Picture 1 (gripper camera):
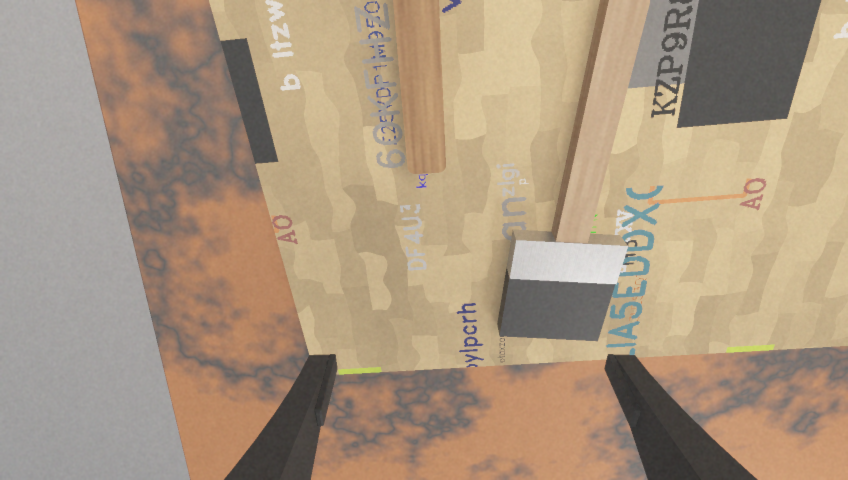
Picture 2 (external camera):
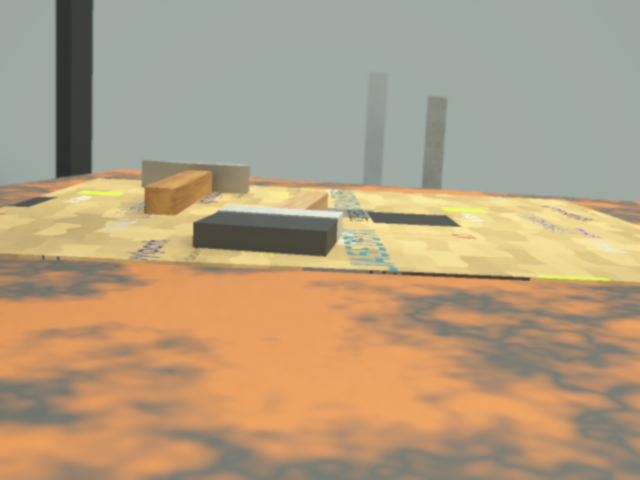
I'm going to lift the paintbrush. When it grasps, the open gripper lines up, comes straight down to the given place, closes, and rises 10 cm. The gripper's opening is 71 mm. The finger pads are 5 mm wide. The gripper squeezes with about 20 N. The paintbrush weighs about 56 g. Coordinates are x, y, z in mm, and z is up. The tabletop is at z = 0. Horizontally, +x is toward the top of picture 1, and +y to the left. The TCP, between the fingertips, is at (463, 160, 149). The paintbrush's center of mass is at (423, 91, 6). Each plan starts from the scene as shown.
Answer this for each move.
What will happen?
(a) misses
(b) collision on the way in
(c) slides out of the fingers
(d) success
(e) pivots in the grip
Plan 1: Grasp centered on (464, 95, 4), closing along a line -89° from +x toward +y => d
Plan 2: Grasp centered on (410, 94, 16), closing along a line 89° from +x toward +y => a
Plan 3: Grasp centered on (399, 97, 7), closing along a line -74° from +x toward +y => b
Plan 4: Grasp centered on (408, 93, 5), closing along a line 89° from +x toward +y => d
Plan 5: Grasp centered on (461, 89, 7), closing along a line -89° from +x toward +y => d
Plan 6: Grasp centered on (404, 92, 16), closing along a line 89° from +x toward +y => a
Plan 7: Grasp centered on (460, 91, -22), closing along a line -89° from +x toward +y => b
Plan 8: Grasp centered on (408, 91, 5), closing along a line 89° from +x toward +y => d
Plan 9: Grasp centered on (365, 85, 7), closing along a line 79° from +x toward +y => b
